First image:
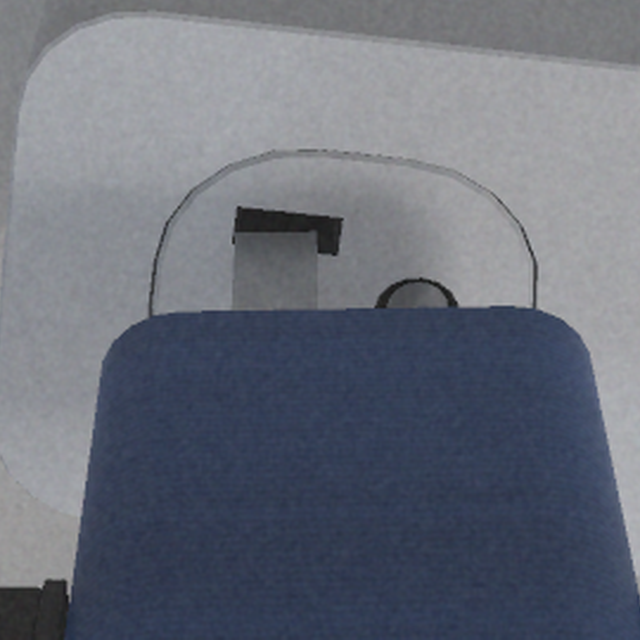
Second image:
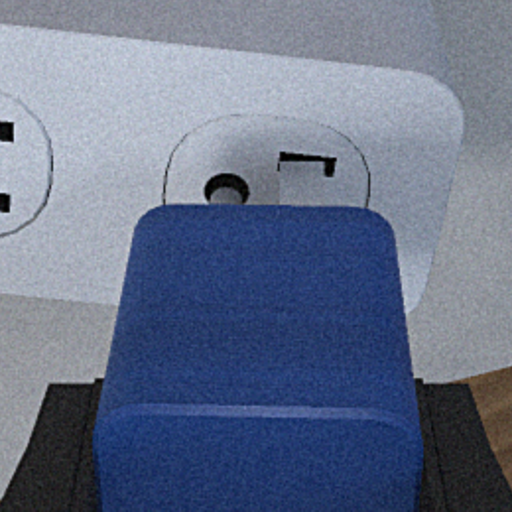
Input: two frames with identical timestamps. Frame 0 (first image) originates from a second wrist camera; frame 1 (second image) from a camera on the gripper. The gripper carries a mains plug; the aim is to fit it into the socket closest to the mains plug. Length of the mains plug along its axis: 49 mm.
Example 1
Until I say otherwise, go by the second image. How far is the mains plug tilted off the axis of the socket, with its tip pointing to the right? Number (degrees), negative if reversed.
1

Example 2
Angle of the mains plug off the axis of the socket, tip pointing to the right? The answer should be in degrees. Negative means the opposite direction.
1

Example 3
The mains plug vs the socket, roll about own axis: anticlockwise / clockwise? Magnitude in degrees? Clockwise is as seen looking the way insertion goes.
7° anticlockwise
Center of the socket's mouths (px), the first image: (342, 306)
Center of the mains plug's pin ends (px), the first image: (342, 305)
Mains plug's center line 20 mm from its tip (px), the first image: (348, 482)
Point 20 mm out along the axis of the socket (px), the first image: (341, 482)
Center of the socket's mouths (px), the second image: (266, 196)
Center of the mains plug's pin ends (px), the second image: (266, 199)
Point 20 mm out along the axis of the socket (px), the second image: (266, 292)
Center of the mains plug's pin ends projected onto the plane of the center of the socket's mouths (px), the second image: (266, 197)
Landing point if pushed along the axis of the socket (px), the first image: (342, 302)
